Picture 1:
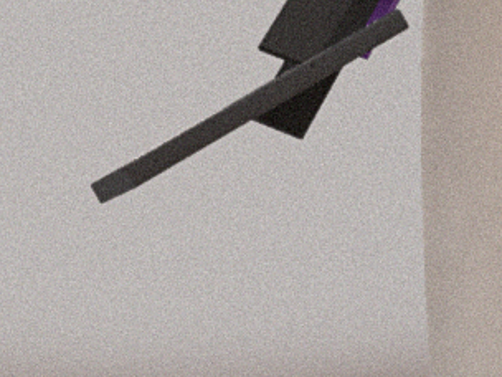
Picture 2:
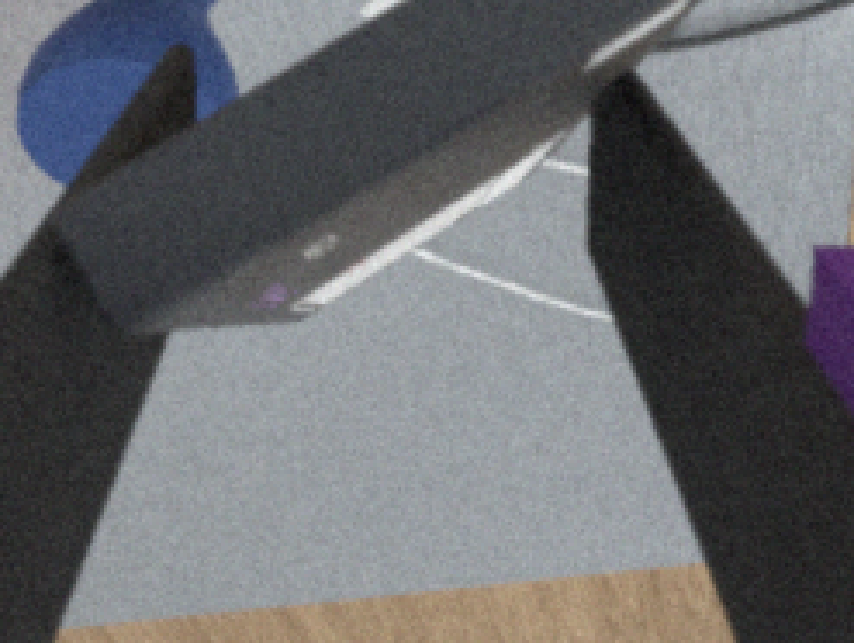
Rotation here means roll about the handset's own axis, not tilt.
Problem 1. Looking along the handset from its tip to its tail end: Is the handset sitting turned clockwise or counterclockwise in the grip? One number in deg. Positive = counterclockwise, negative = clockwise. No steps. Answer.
-32
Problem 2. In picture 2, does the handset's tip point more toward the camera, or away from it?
away
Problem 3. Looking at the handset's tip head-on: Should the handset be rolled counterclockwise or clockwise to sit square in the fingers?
counterclockwise
